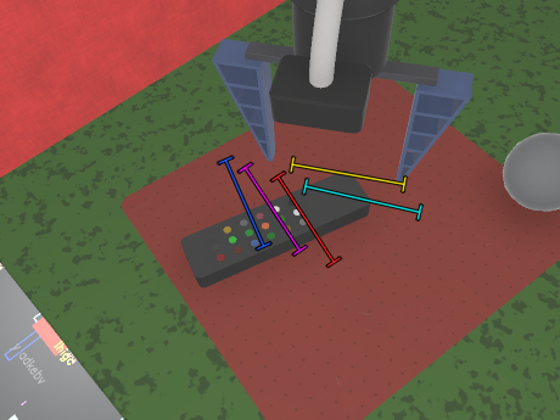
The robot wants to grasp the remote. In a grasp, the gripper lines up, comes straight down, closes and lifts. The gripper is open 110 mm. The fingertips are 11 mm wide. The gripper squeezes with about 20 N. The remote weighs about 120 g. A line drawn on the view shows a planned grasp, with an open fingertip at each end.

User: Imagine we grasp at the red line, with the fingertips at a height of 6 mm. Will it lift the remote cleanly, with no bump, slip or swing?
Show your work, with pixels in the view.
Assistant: Open fingertips: [278, 176] and [333, 262]
Way in: clear.
The fingers overlap it by 13 mm from their tips.
Width at the pads: 45 mm
Once gripped, the pads press on it head-on.
Weight: about 120 g
Center of mass: [278, 226], 27 mm horizontally from the middle of where it's gripped
The pads can hold that.
Answer: Yes
